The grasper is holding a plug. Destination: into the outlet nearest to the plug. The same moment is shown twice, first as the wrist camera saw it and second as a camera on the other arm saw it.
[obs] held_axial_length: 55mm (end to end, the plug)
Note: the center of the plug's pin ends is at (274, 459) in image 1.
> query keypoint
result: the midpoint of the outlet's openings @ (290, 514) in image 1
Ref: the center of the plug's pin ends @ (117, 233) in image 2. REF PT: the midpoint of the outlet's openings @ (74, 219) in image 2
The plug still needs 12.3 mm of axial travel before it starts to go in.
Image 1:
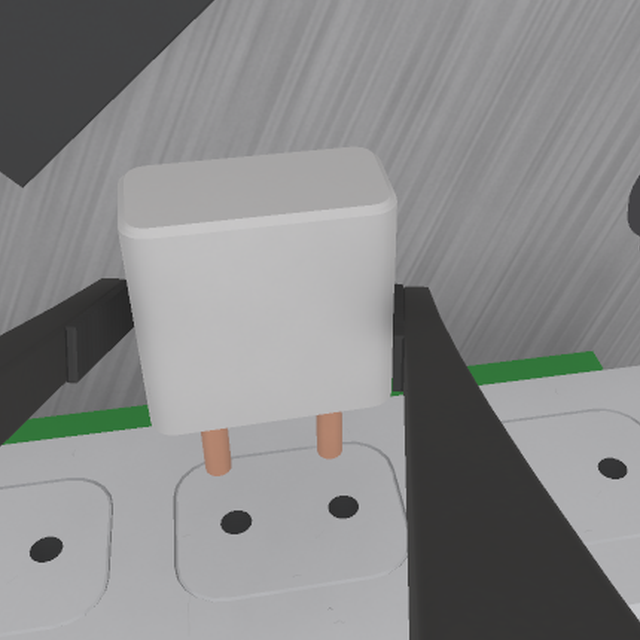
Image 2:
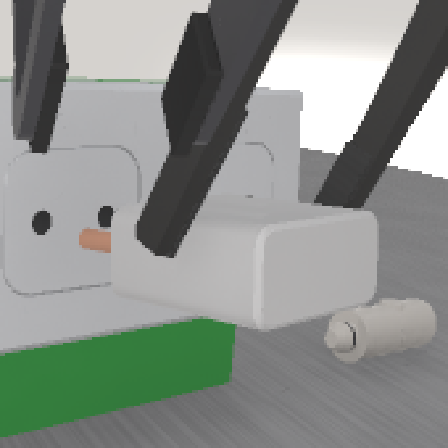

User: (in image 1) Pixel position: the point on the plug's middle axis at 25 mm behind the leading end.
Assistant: (267, 349)
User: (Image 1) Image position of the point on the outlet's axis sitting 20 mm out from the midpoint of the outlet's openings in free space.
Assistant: (284, 431)
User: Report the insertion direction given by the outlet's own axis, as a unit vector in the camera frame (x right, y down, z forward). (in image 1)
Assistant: [-0.01, 0.84, 0.55]
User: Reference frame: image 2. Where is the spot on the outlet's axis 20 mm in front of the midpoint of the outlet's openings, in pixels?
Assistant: (136, 232)
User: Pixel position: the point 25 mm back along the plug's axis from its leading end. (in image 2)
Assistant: (202, 247)
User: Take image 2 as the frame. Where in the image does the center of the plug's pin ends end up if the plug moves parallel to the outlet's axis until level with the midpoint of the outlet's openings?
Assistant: (81, 225)
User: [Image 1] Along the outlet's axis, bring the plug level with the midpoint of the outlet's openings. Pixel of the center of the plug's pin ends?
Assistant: (278, 509)
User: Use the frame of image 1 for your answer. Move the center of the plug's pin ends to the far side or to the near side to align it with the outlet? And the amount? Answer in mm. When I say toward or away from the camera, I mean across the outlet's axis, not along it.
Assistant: 1.4 mm to the near side
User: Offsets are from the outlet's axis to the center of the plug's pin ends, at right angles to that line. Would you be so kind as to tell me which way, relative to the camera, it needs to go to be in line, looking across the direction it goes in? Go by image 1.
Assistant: Toward the camera
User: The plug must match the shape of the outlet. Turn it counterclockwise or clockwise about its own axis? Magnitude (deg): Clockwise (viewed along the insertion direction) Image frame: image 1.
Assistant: 2° clockwise
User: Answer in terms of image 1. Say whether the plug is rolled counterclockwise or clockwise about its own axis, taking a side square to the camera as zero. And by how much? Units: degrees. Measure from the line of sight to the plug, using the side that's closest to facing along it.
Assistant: 4° counterclockwise
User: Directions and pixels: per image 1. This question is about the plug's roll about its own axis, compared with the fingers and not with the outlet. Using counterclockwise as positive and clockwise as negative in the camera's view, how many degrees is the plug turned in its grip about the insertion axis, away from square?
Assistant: +14°
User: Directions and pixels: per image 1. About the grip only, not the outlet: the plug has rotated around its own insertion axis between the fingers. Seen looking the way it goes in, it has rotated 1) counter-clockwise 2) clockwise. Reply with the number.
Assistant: 1
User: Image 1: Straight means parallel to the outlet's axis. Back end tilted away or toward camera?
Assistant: toward
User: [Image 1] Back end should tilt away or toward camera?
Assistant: away
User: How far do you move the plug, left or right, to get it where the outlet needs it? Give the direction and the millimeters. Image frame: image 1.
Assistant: 2.0 mm right
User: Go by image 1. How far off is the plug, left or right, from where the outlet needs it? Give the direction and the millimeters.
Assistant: 2.0 mm left
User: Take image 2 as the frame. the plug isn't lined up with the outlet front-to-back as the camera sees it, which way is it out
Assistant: back, away from the camera
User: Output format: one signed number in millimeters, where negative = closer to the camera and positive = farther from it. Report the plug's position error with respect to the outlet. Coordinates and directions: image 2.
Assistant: 2.2
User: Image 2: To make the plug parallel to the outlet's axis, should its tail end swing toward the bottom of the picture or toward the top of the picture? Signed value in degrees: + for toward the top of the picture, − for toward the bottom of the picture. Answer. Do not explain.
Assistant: -2
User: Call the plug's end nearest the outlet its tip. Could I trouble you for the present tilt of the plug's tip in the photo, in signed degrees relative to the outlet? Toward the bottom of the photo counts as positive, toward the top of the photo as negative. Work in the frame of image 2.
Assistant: +2°
